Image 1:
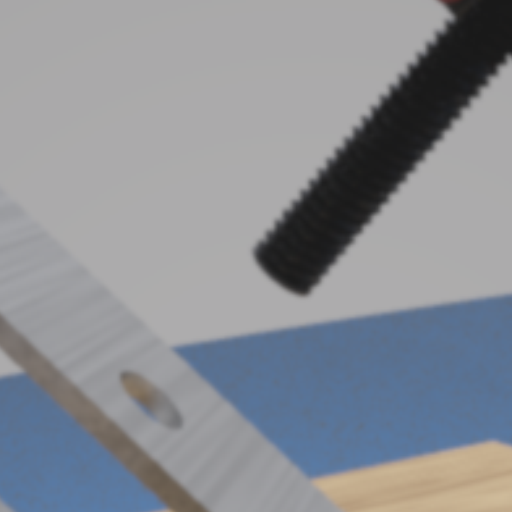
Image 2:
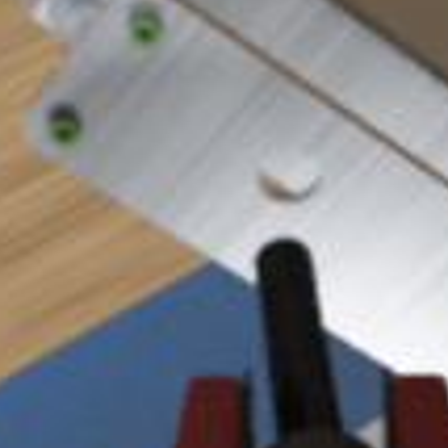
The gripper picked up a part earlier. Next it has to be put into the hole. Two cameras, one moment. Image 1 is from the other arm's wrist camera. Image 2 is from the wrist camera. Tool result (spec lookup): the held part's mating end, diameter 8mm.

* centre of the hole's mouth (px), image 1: (151, 400)
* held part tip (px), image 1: (280, 272)
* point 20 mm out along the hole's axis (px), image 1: (273, 267)
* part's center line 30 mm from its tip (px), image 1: (464, 55)
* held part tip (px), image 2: (283, 260)
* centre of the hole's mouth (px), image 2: (289, 177)
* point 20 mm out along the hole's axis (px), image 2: (288, 263)
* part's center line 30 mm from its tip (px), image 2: (305, 405)
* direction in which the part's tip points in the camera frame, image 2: [-0.11, -0.62, 0.78]
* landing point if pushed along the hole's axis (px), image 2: (284, 173)
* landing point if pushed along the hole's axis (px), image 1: (157, 406)

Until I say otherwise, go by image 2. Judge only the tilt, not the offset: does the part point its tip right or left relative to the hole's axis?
left

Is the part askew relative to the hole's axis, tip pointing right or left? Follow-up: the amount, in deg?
left, 5°

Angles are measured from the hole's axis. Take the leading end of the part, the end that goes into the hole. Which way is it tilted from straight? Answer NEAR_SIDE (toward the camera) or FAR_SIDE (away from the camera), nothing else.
FAR_SIDE

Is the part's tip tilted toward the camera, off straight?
No.

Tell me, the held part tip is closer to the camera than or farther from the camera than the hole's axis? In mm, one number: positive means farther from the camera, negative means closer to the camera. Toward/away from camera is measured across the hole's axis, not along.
-1
